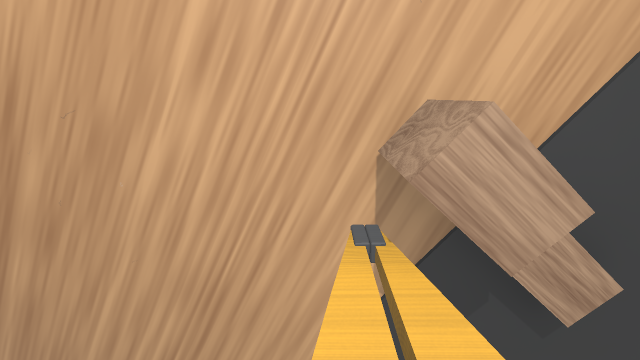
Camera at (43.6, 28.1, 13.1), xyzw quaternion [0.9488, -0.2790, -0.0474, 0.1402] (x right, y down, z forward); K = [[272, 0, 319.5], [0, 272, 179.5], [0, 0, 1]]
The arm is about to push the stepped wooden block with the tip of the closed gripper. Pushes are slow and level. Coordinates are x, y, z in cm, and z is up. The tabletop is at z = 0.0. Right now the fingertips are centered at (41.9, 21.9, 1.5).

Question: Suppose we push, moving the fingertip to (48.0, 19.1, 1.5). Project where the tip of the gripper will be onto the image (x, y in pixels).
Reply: (511, 214)

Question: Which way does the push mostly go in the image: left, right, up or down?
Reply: right

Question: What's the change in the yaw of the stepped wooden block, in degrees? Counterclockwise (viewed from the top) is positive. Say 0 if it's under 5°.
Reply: 22

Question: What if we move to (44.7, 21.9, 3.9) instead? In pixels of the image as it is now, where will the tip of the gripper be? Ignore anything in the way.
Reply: (440, 227)

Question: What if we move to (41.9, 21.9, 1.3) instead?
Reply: (363, 231)
